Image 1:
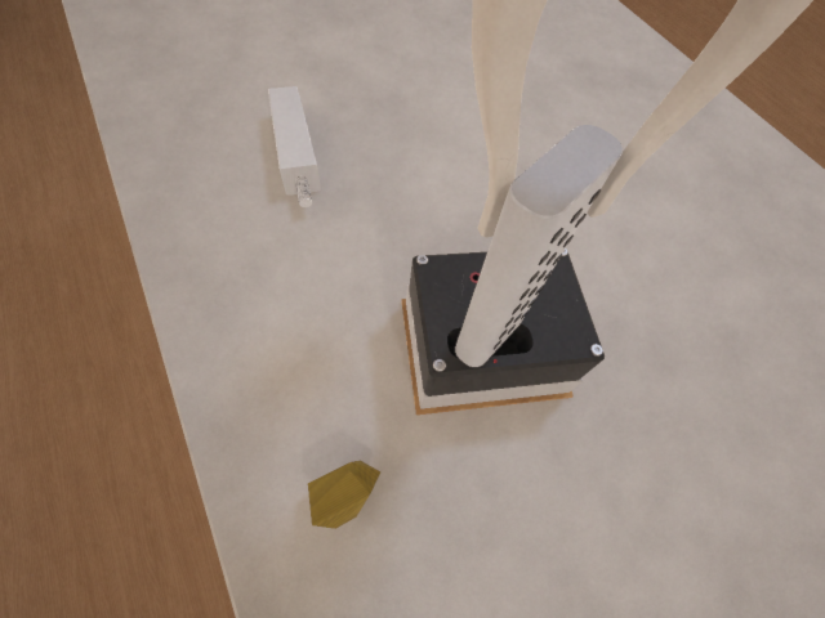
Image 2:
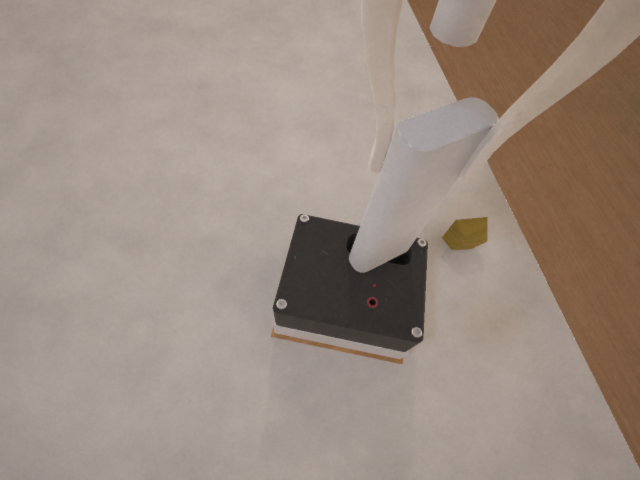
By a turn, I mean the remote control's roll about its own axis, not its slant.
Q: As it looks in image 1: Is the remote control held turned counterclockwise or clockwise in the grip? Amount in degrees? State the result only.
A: 31° counterclockwise
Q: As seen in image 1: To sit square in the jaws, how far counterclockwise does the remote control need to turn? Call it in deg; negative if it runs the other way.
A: -31
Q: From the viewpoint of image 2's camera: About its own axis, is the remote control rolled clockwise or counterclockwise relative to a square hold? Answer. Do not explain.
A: Counterclockwise
